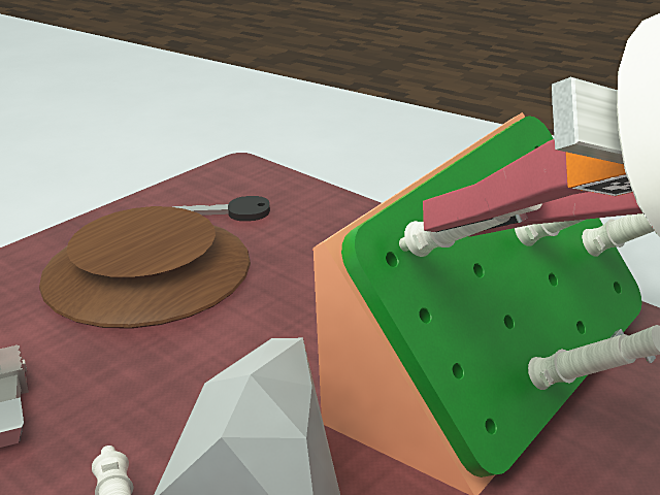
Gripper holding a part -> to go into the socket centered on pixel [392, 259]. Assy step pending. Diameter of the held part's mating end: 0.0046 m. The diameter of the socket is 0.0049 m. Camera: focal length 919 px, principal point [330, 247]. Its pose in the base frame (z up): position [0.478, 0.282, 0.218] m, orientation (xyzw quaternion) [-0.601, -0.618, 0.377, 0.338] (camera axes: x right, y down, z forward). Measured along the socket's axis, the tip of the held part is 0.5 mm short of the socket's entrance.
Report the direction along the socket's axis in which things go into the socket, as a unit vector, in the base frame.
[-0.45, -0.65, -0.61]
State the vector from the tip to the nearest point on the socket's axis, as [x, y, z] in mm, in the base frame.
[7.2, -3.8, -1.3]
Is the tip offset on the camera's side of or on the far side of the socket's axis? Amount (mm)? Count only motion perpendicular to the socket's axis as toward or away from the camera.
7.8 mm to the far side
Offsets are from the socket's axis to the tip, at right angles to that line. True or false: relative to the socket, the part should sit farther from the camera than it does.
False
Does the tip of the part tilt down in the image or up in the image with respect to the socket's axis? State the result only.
Up
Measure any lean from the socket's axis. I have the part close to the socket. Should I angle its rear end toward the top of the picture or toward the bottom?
Top
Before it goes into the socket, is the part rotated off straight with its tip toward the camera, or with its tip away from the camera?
It's rotated with its tip away from the camera.
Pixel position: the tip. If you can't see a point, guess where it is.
[404, 244]
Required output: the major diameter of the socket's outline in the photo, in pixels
15
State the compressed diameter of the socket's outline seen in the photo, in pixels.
10
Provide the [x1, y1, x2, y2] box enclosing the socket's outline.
[386, 252, 397, 266]
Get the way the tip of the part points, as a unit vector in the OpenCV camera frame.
[-0.56, 0.25, 0.79]
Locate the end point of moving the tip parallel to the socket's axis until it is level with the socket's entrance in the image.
[403, 245]
